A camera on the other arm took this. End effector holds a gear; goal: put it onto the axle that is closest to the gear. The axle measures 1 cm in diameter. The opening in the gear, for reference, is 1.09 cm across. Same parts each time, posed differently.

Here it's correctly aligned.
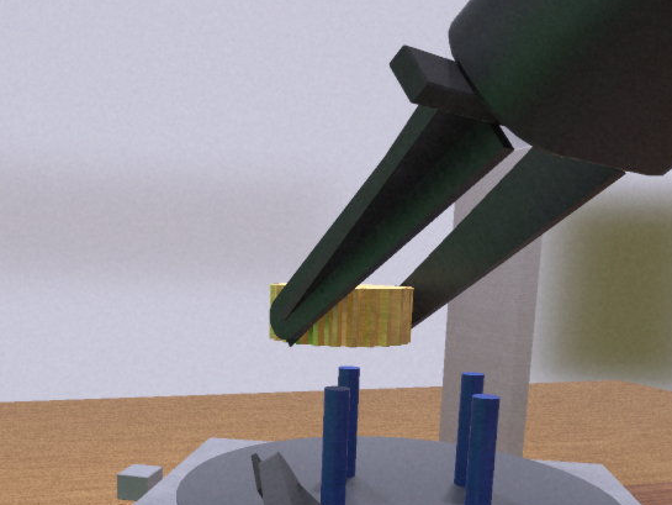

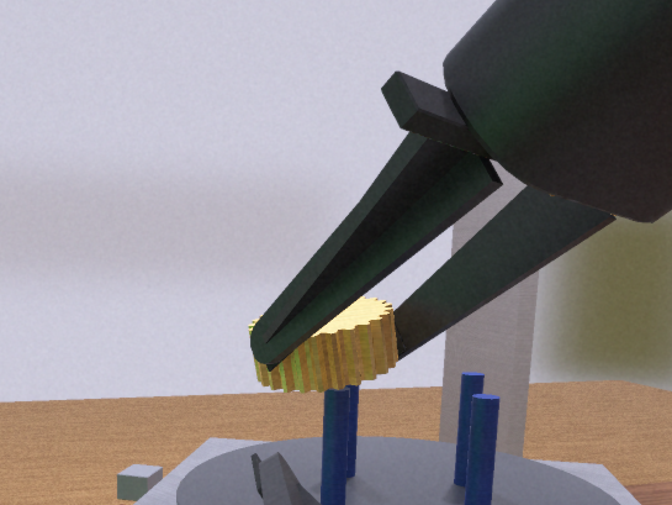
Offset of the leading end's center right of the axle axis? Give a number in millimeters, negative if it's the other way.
-4.2
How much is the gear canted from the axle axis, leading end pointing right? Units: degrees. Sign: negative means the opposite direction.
10
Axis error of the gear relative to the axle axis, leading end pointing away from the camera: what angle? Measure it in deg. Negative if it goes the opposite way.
10
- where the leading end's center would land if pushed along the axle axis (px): (326, 390)

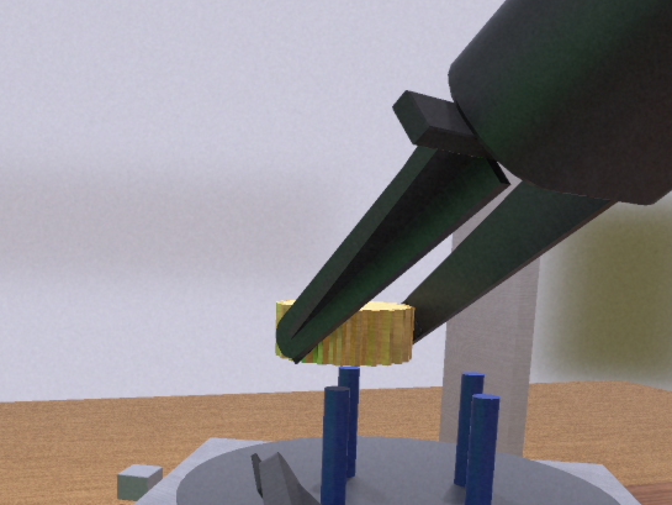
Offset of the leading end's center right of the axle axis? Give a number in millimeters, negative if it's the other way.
1.6
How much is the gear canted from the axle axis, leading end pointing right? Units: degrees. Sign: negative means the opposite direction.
0
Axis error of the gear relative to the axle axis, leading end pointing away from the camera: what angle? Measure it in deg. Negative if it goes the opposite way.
1
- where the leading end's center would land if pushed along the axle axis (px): (341, 384)

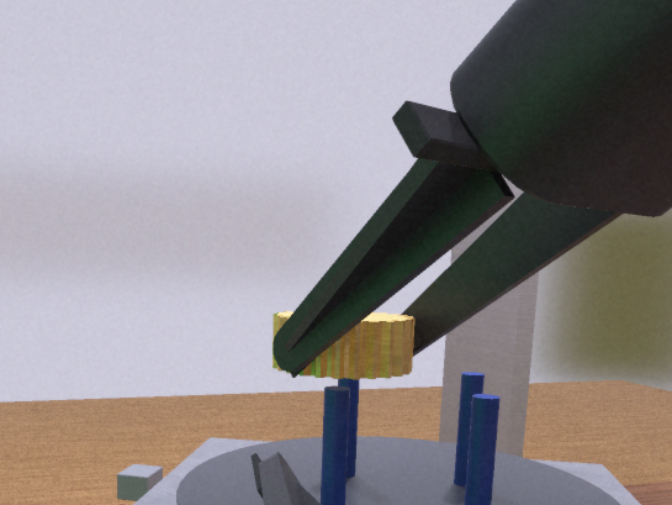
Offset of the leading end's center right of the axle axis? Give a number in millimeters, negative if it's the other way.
1.3
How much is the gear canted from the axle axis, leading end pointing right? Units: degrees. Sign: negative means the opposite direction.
0
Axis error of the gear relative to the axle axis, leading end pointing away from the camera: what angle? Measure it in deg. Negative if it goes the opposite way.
0
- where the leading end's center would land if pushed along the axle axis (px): (340, 387)

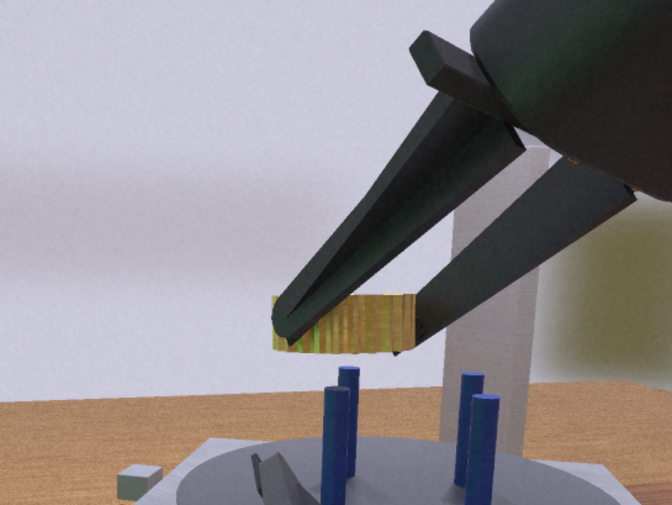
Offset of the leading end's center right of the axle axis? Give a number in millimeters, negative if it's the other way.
1.5
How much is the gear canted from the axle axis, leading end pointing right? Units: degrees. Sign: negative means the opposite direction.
2
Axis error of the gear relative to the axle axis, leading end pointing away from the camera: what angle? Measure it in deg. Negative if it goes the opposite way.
-2
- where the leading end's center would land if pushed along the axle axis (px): (341, 389)

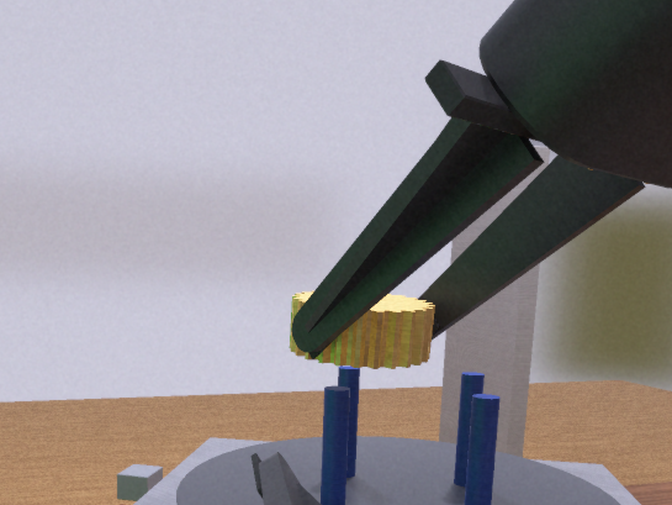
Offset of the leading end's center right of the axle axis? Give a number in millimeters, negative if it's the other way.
7.7
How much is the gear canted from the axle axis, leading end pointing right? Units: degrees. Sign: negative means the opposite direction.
-2
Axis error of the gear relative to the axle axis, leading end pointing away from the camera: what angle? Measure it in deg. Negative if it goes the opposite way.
5
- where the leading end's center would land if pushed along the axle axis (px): (357, 388)

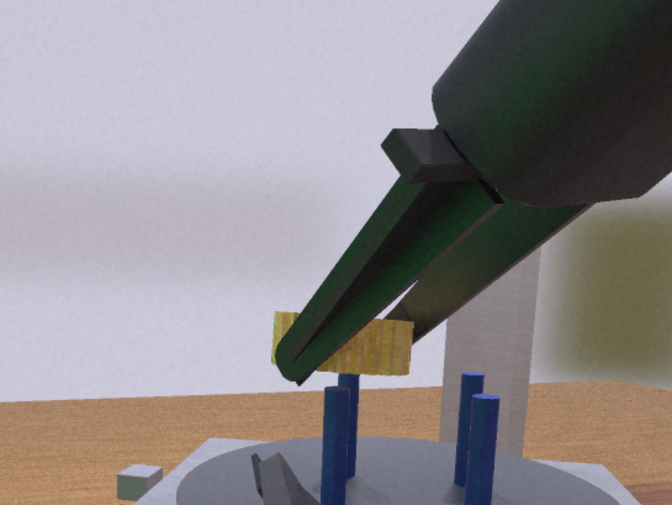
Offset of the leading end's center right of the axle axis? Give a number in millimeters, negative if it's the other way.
0.6
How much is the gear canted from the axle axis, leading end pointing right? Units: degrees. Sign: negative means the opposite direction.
-3
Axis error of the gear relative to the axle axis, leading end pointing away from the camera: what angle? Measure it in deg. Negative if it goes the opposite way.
-5
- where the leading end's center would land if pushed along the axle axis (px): (338, 386)

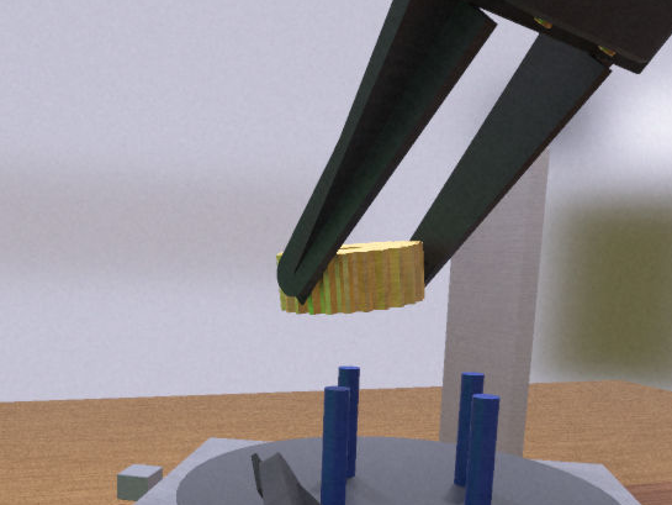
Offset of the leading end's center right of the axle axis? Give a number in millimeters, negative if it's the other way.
4.3
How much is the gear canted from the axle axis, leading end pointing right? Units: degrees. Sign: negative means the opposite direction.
6
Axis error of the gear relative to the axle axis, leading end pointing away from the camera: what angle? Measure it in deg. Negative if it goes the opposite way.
5
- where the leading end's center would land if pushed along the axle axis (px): (348, 389)
